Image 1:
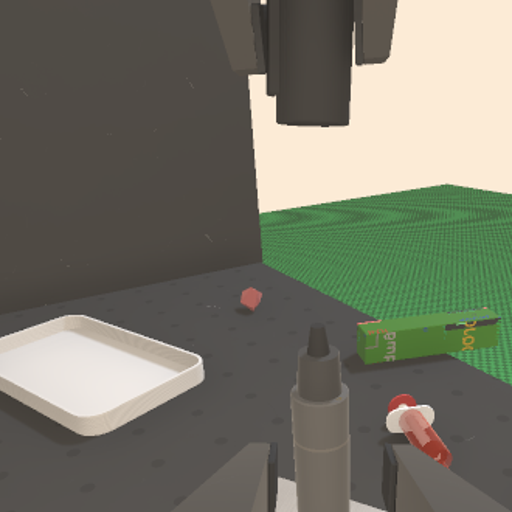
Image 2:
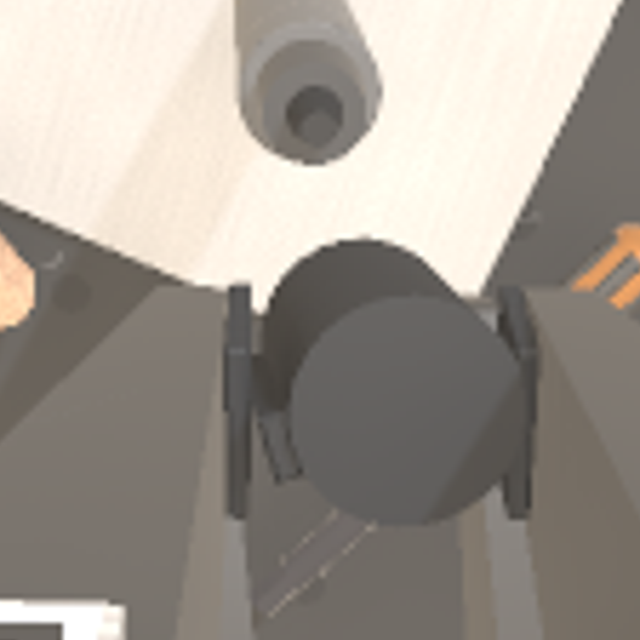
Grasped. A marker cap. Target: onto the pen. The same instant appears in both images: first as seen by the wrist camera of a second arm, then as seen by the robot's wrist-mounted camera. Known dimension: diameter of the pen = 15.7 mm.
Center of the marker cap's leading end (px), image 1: [312, 124]
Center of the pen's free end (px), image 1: [317, 325]
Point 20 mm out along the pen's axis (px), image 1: [315, 266]
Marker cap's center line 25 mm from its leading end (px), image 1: [315, 14]
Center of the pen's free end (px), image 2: [318, 129]
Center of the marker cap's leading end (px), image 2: [359, 335]
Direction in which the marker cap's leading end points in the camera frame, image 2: [-0.10, -0.04, 0.99]
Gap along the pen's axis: 60.9 mm
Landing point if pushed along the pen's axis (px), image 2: [326, 186]
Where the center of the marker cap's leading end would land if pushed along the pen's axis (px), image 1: [319, 334]
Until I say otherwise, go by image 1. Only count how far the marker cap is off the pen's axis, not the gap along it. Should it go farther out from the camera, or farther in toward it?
Farther out from the camera, 7.7 mm.
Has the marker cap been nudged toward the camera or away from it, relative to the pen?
Toward it
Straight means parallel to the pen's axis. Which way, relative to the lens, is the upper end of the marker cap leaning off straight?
Away from the lens
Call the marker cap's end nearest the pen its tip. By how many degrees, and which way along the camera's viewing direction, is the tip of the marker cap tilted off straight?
7° toward the camera
